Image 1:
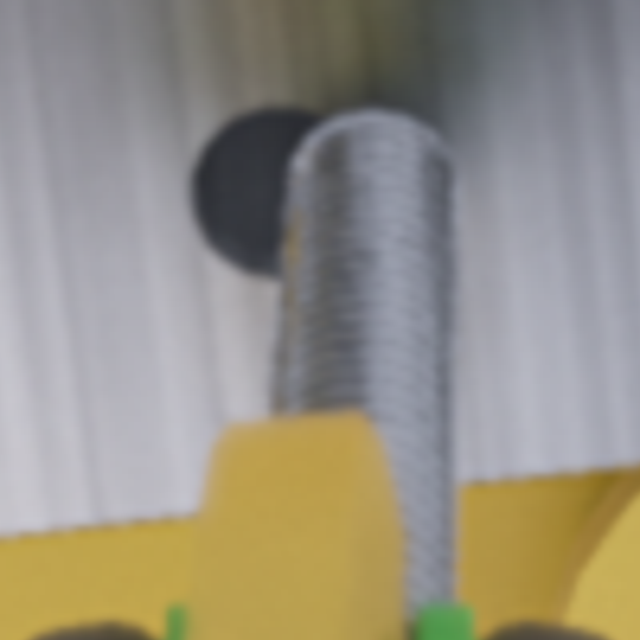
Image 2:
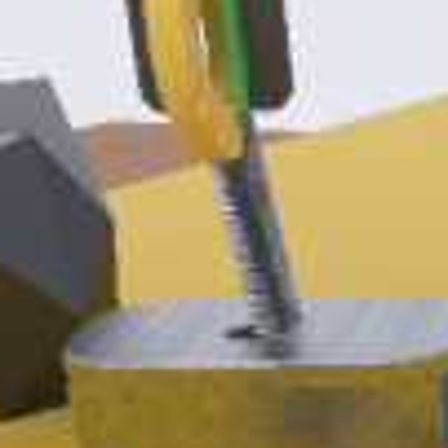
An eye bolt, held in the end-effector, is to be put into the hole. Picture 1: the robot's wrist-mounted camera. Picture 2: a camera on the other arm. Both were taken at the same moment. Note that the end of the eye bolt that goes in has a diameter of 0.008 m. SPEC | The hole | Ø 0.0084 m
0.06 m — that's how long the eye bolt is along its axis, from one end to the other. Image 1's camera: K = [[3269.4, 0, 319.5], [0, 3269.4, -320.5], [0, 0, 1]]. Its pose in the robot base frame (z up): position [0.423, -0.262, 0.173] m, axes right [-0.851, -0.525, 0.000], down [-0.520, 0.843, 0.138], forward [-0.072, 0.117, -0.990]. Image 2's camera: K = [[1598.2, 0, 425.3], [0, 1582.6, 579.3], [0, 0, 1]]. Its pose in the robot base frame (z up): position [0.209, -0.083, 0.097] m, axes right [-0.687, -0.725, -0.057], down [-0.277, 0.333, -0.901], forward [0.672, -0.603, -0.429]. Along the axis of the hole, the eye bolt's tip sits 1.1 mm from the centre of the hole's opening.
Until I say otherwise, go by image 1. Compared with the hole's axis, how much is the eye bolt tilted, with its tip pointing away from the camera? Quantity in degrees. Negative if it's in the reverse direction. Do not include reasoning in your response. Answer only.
-15

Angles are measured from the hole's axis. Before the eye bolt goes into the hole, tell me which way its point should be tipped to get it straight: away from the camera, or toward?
Away

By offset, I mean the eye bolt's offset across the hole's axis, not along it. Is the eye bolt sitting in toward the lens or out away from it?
in

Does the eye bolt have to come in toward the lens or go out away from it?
out

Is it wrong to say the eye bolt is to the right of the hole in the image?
No

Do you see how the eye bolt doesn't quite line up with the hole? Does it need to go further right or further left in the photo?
It needs to go further left.

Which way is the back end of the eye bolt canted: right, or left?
It's canted left.

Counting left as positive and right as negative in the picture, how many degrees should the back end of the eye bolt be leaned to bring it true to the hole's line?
-3°
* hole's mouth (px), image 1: (279, 193)
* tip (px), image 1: (374, 183)
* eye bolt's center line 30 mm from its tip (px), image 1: (349, 613)
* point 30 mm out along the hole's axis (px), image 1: (269, 431)
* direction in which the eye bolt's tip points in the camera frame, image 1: [0.05, -0.39, 0.92]
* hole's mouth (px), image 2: (250, 332)
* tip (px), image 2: (278, 324)
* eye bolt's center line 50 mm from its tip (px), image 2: (193, 3)
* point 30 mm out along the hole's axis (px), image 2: (229, 133)
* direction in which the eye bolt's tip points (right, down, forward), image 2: [0.17, 0.76, 0.63]
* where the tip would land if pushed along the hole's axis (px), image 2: (279, 331)
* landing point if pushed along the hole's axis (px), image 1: (374, 176)
